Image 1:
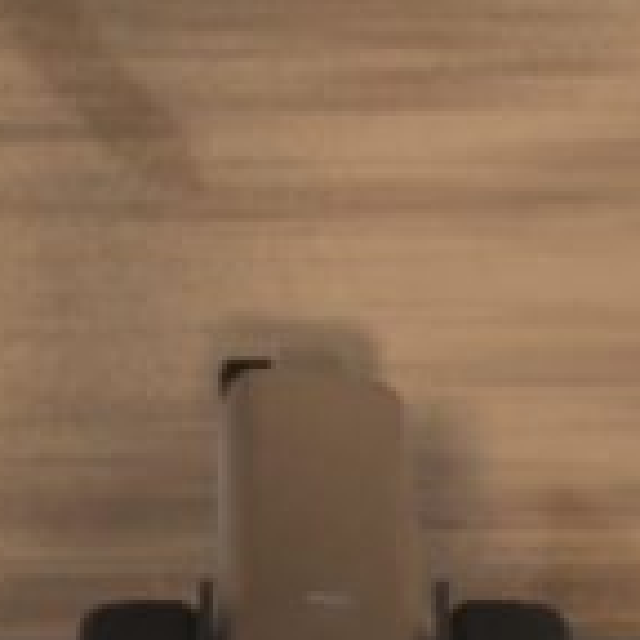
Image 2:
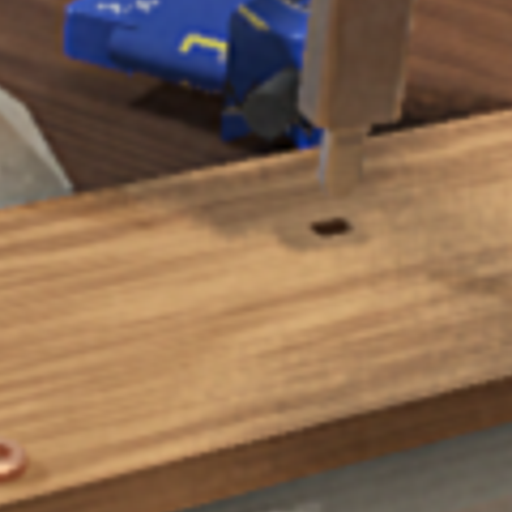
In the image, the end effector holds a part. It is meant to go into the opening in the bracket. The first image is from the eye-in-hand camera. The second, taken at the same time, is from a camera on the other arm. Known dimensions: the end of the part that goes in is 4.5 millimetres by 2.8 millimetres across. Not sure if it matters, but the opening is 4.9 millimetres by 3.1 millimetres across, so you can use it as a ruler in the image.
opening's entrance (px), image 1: [258, 382]
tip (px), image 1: [309, 360]
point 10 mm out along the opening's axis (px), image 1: [255, 459]
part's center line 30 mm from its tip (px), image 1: [317, 589]
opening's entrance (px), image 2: [333, 226]
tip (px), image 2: [337, 194]
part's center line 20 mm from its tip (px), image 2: [359, 28]
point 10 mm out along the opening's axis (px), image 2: [340, 146]
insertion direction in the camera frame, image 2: [-0.04, 0.88, 0.48]
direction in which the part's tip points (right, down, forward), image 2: [-0.06, 0.84, 0.54]
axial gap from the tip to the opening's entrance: 7.0 mm
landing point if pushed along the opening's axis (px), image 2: [331, 251]
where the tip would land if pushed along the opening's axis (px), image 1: [309, 309]
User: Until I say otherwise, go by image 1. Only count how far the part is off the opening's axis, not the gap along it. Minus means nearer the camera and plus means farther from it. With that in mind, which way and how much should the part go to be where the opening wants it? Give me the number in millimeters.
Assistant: +5.0 mm
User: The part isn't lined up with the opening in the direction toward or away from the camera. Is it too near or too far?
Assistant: Too near
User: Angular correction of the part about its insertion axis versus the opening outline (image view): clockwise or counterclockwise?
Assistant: counterclockwise
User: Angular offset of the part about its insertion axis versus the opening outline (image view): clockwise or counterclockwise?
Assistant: clockwise
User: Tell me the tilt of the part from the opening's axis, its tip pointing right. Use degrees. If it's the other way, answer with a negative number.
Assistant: 0
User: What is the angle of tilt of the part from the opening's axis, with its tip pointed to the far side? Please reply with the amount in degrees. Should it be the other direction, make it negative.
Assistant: 4
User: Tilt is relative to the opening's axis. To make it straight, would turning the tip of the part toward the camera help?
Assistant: Yes
